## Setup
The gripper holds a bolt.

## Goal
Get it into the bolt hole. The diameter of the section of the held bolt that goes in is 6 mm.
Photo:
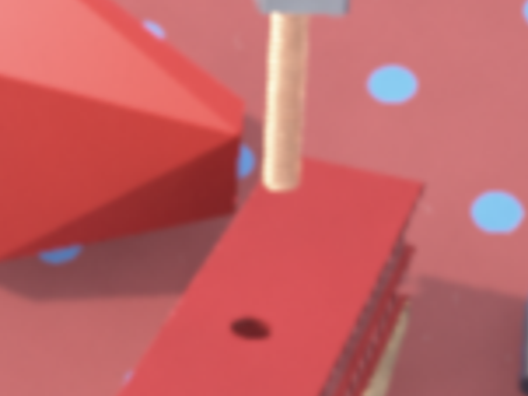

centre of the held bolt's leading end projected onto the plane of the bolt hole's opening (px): (266, 320)
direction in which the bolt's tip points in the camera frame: [-0.04, 0.87, 0.50]
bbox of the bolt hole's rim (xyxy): [229, 317, 272, 340]
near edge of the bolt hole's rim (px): (250, 340)
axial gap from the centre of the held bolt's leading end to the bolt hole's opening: 26.7 mm
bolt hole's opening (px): (251, 328)
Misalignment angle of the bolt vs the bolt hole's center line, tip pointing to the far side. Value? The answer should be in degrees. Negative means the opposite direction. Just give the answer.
1
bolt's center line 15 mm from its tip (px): (286, 101)
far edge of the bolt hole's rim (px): (252, 317)
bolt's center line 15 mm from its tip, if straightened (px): (290, 101)
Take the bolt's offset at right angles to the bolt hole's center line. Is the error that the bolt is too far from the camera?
Yes
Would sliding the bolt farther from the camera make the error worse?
Yes
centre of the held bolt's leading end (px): (281, 183)
